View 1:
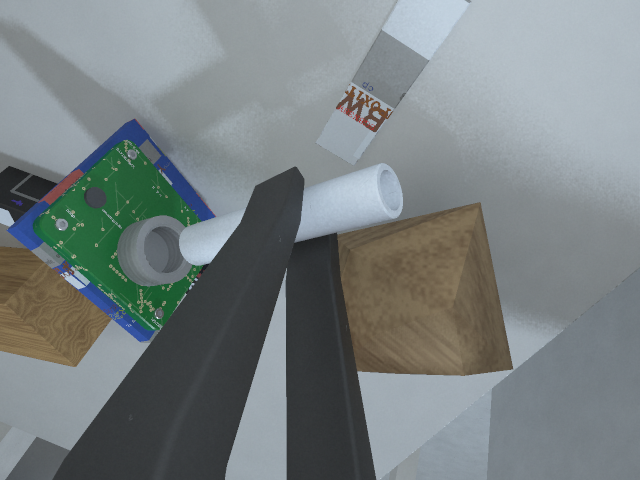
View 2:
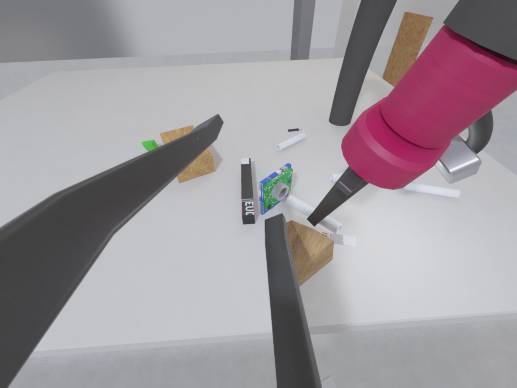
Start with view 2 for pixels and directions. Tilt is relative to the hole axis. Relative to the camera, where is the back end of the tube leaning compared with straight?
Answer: Away from the camera

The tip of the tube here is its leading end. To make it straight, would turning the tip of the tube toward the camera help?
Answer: No

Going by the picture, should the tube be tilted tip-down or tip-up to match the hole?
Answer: tip-up

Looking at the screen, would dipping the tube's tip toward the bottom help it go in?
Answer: No

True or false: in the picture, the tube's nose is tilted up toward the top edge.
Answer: False

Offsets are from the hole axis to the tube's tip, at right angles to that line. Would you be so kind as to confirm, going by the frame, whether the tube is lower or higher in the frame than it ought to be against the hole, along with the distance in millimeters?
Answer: Lower, 2.4 mm

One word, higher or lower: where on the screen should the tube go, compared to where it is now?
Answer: higher
